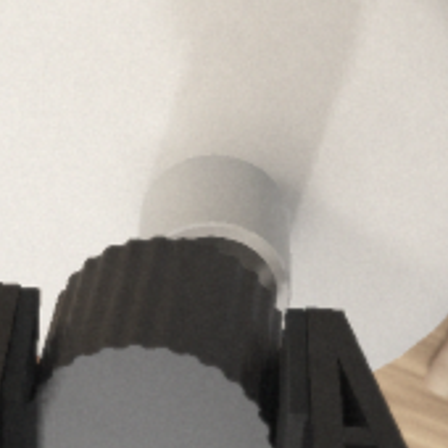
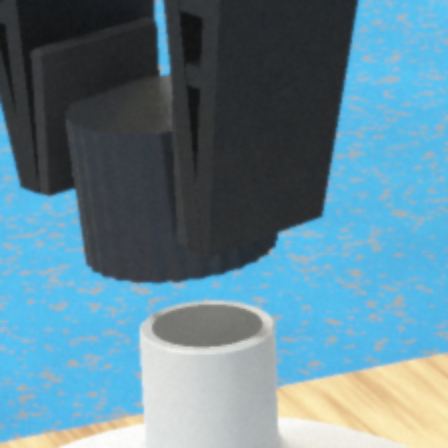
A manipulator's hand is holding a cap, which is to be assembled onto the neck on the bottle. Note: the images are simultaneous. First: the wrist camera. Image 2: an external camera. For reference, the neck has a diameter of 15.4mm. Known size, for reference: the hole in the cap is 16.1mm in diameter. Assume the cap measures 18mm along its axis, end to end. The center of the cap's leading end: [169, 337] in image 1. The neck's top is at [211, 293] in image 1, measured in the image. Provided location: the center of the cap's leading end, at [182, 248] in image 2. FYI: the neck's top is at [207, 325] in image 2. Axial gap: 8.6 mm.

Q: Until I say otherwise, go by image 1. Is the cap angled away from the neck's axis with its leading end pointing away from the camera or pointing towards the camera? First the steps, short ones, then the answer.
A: Leading end at [169, 337]
10 mm back along its center line: [156, 399]
If it were straight, that would be at [164, 396]
The difference has a component of 3.5 px away from the camera
At about 9.35 px/mm, that's 3.5 / 9.35 = 0.4 mm
Its rear end leans asin(0.4 / 10) = 2° that way, so its leading end points towards the camera
=> Towards
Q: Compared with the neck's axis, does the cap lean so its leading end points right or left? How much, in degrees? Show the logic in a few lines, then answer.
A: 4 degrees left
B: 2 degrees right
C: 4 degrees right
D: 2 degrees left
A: Leading end at [169, 337]
10 mm back along its center line: [156, 399]
If it were straight, that would be at [164, 396]
The difference has a component of 8.2 px left
At about 11.23 px/mm, that's 8.2 / 11.23 = 0.7 mm
Its rear end leans asin(0.7 / 10) = 4° that way, so its leading end points right
=> C
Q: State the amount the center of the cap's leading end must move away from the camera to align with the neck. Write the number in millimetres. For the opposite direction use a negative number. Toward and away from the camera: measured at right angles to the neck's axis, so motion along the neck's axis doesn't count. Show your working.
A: Image 1: leading end at [169, 337], neck at [211, 293]
Image 2: leading end at [182, 248], neck at [207, 325]
Let g be the gap along the axis, d the offset away from image 1's camera, and s the offset to the right in image 1
s ≈ -3.8 mm
In image 1 it looks 4.2 mm out along the axis: 0.51 g + 0.86 d + 0.02 s = 4.2
In image 2 it looks 9.0 mm out along the axis: 0.92 g - 0.26 d - 0.29 s = 9.0
Solving: g = 8.6 mm, d = -0.1 mm
=> 0.1
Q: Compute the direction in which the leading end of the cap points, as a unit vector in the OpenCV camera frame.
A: [0.09, -0.58, 0.81]
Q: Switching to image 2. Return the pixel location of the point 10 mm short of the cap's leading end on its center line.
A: [171, 167]
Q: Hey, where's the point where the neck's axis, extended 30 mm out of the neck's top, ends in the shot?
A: [196, 80]
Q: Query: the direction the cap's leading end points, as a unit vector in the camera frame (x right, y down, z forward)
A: [0.05, 0.93, 0.37]
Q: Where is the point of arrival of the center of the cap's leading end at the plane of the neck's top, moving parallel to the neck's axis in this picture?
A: [185, 316]
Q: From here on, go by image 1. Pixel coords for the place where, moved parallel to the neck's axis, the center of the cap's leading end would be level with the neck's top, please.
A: [172, 290]
